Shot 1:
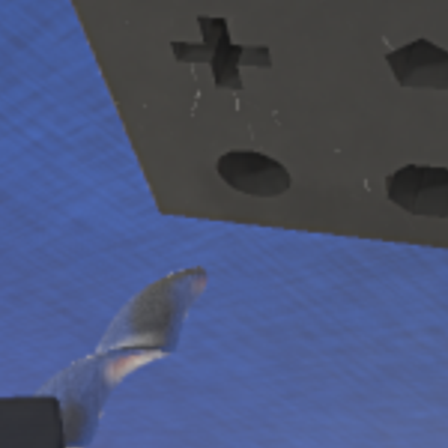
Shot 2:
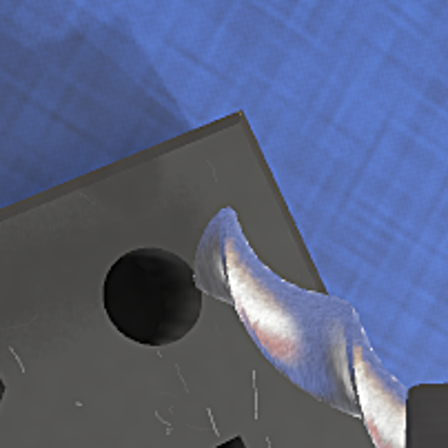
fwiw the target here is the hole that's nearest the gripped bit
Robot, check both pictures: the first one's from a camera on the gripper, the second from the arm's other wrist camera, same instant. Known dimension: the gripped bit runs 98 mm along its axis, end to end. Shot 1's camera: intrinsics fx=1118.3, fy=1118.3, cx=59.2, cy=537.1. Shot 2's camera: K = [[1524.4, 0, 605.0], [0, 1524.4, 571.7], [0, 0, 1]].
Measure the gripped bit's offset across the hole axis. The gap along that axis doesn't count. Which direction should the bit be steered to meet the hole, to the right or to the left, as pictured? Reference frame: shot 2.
It should be steered to the left.

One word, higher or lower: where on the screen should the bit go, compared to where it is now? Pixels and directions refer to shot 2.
lower

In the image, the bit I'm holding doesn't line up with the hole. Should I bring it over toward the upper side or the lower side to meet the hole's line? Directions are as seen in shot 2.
lower

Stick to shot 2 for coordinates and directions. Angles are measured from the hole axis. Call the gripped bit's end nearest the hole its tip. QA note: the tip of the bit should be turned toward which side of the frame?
Right

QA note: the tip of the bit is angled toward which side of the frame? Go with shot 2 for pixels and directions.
Left

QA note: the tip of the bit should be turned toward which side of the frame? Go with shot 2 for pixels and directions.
Right

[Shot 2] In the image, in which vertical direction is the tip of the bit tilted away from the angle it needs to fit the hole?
Up

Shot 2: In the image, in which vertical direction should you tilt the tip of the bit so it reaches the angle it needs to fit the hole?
Down

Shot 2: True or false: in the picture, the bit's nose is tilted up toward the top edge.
True
